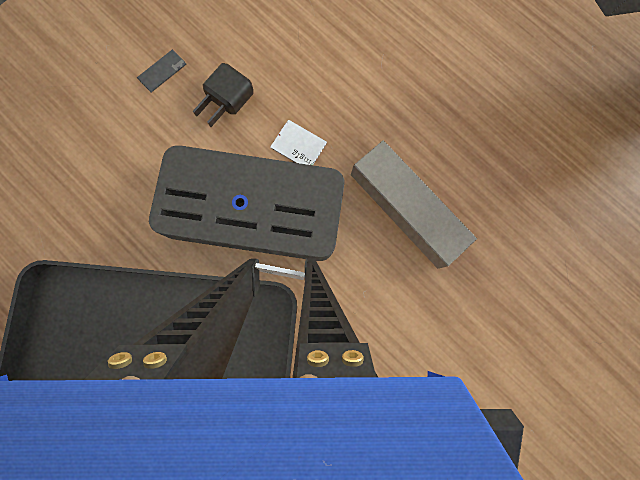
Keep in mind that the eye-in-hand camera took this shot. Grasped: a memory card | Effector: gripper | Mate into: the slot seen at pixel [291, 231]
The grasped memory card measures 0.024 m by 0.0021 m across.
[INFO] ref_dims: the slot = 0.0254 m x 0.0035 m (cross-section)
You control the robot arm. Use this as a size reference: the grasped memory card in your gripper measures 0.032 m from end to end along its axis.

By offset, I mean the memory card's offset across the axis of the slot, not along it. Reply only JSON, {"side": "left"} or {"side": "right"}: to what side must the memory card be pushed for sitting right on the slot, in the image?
{"side": "right"}
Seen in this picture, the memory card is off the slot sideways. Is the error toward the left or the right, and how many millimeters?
Toward the left, 3.6 mm
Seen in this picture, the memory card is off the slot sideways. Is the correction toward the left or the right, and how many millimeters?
Toward the right, 3.6 mm
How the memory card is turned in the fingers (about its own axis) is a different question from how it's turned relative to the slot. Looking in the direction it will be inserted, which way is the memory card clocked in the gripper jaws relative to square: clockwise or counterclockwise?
Clockwise
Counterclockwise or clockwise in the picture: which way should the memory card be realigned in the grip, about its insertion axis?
counterclockwise
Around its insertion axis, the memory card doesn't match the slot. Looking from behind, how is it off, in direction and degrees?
Clockwise by 2°
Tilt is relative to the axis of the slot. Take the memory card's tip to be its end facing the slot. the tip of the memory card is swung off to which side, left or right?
left
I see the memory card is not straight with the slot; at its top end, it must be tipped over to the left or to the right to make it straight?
It must be tipped to the left.
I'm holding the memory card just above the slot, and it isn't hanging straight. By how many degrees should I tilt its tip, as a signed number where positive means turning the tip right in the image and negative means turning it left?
2°
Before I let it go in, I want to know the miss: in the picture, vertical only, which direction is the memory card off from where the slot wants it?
Down
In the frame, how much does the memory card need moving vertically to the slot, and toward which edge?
27.5 mm, toward the top edge
